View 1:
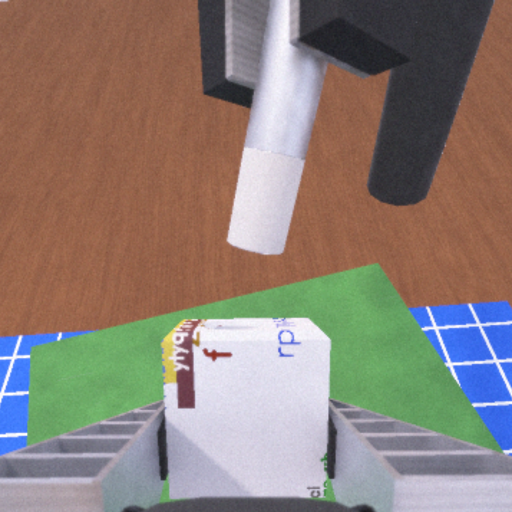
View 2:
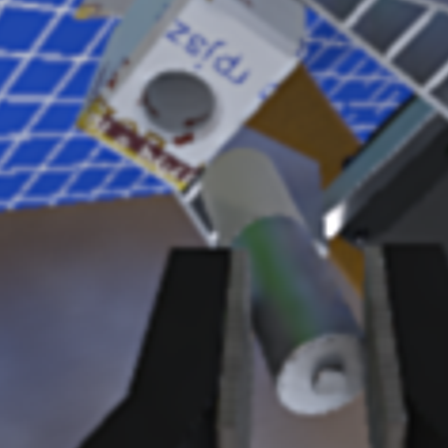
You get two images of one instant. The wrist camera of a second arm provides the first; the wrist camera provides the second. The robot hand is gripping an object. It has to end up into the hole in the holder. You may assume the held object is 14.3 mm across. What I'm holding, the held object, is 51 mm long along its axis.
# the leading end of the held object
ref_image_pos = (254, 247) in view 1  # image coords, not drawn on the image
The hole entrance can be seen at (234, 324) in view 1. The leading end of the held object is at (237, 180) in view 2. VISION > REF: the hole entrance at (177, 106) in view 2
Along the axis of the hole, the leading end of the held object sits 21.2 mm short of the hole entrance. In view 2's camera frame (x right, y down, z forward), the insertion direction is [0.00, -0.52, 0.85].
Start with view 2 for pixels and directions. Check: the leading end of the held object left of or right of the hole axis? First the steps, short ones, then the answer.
Leading end at (237, 180), hole at (177, 106)
Gap along the axis ≈ 21.2 mm
Pushed straight in, it lands at (242, 119)
Its miss has a component of 66.0 px right
Scale that way ≈ 4.9 px/mm
Offset = 66.0 / 4.9 = 13.5 mm
Answer: Right
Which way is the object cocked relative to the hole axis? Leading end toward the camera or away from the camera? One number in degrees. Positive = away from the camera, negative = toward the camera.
5
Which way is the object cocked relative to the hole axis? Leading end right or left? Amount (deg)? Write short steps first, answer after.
Leading end at (237, 180)
50 mm back along its center line: (327, 376)
If it were straight, that would be at (219, 398)
The difference has a component of 103.7 px right
At about 7.34 px/mm, that's 103.7 / 7.34 = 14.1 mm
Its tail end leans asin(14.1 / 50) = 16° that way, so its leading end points left
Answer: Left, 16°
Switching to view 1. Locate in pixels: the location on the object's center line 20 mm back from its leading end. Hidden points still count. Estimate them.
(272, 161)
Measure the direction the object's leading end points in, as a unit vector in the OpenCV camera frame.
[-0.19, 0.90, 0.40]
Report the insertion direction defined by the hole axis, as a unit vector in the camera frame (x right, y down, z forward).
[0.01, 0.98, 0.20]
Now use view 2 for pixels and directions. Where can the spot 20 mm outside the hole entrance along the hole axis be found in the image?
(165, 162)
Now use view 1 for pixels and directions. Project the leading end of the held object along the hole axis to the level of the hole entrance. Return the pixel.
(255, 331)
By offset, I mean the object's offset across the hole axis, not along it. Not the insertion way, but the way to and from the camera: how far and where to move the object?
12.2 mm farther from the camera
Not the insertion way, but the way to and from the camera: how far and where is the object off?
12.2 mm too close to the camera
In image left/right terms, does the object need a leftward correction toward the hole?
Yes
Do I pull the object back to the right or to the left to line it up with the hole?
left
